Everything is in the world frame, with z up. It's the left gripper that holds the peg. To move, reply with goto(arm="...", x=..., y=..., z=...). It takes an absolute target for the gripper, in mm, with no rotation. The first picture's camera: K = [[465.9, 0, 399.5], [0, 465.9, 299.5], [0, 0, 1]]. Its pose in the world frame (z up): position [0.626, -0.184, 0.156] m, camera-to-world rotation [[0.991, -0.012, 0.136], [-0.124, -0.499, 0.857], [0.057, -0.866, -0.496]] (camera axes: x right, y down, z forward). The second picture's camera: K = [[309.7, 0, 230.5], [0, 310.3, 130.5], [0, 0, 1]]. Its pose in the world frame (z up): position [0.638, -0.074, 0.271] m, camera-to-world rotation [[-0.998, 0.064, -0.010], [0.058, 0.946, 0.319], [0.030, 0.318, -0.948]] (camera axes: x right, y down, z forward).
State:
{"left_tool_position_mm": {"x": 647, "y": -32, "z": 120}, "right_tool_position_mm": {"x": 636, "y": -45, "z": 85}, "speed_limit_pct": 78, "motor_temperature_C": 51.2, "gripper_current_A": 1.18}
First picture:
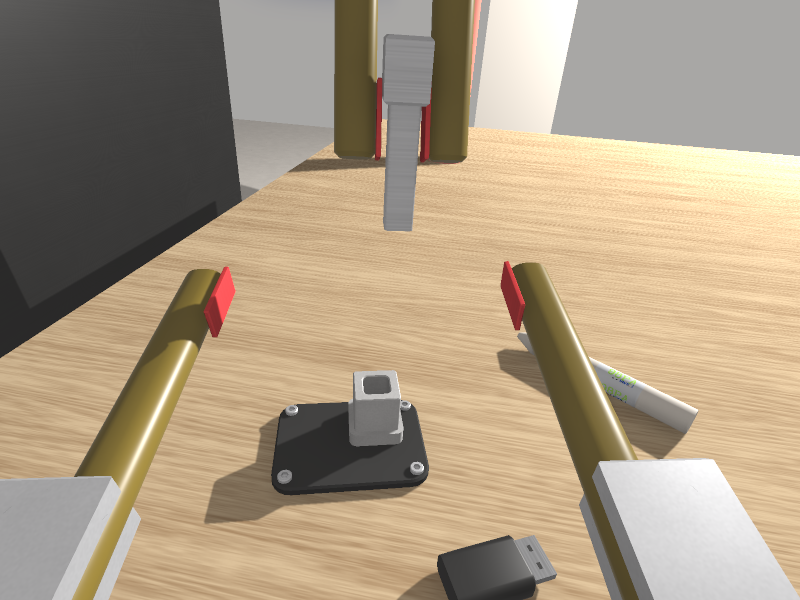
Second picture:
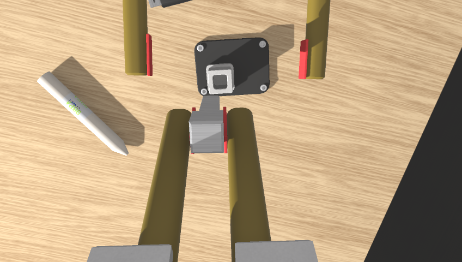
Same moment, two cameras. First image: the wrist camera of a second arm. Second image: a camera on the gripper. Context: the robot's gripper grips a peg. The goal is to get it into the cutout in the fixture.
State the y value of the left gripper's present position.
-32

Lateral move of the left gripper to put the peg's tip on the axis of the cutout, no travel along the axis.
goto(arm="left", x=642, y=-33, z=120)

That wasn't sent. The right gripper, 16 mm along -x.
goto(arm="right", x=620, y=-45, z=85)
